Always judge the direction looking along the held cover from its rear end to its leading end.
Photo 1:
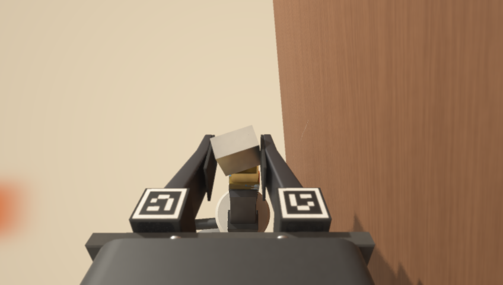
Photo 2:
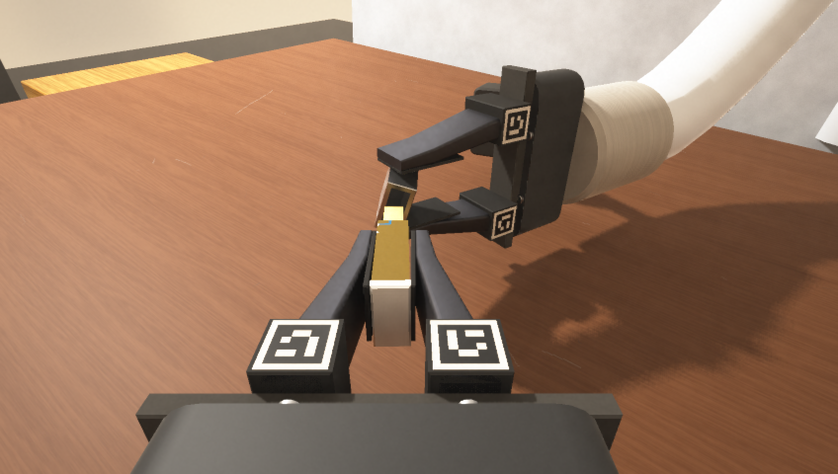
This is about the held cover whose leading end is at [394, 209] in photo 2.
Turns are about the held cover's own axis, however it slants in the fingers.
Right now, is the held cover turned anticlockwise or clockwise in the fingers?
anticlockwise
